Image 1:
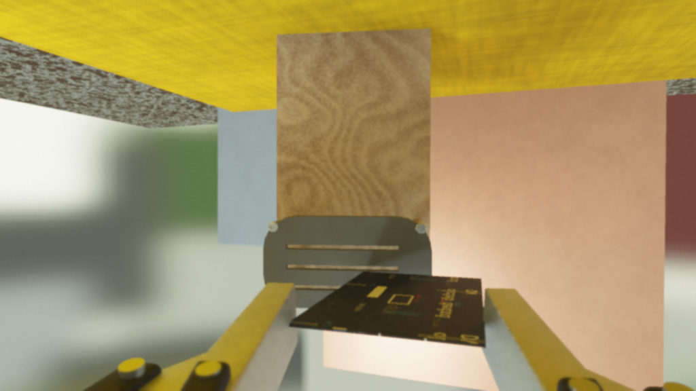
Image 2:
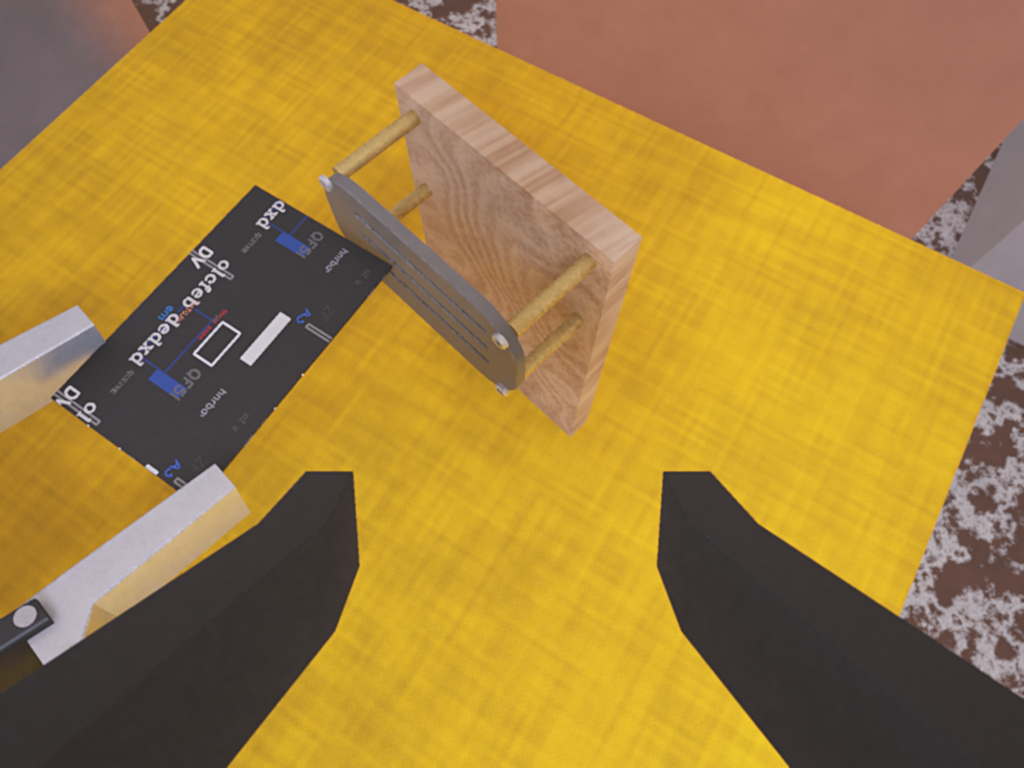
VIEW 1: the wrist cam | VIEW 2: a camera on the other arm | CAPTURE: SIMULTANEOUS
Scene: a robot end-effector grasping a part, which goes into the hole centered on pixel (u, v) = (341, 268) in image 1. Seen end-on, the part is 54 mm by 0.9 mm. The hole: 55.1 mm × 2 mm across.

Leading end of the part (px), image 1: [420, 275]
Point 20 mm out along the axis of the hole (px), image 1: [336, 276]
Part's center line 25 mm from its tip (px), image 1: [412, 286]
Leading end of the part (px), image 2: [322, 224]
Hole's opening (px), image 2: [421, 288]
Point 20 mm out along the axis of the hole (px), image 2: [371, 331]
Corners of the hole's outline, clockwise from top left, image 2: [361, 232], [485, 345], [486, 348], [363, 235]
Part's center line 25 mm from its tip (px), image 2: [269, 284]
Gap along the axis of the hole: 7 mm
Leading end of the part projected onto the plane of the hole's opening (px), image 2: [339, 211]
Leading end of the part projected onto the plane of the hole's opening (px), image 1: [418, 272]
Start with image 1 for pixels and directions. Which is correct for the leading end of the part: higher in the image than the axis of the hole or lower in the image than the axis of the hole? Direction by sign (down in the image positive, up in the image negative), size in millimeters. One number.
2
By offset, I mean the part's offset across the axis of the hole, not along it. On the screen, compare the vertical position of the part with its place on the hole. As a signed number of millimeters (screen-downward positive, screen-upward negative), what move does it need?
-2 mm
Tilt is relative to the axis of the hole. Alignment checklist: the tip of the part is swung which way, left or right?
right
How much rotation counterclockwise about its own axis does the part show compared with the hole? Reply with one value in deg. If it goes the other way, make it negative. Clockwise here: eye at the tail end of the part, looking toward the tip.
0
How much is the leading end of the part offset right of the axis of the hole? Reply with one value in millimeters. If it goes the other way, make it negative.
37
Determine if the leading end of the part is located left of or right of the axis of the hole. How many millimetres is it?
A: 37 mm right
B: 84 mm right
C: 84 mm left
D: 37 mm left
A
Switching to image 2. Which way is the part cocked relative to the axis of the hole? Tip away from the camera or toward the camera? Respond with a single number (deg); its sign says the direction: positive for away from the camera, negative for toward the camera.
6
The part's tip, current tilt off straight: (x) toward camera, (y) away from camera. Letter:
y
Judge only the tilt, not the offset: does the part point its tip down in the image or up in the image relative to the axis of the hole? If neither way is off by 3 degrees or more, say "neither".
Up
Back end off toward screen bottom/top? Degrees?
Toward screen bottom, 10°
